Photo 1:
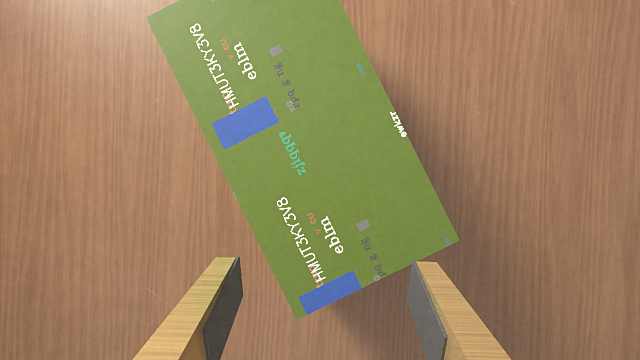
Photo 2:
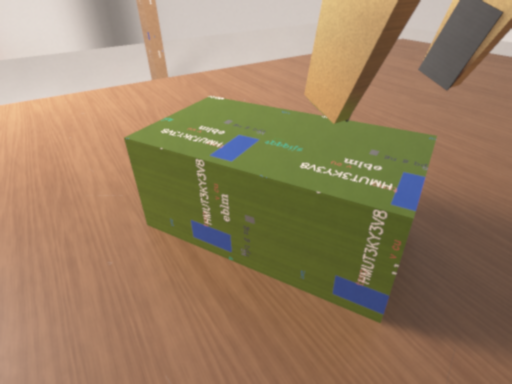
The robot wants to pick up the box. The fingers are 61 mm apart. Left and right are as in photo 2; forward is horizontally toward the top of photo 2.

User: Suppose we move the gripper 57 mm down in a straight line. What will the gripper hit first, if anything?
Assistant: The box
